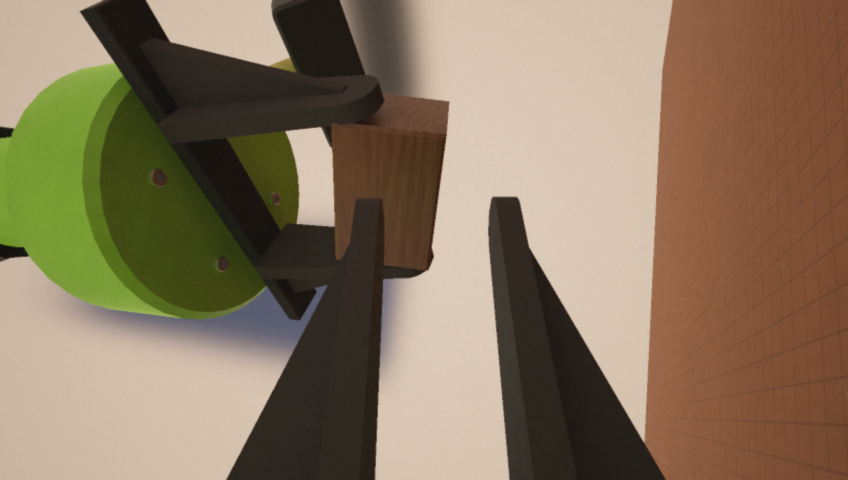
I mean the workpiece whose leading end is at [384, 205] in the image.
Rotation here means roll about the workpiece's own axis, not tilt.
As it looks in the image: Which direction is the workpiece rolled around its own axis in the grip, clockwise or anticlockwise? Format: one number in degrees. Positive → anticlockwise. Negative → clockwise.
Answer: -18.9

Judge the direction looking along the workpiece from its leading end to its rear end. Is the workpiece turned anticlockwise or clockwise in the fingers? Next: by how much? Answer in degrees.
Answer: Clockwise, 18.9°
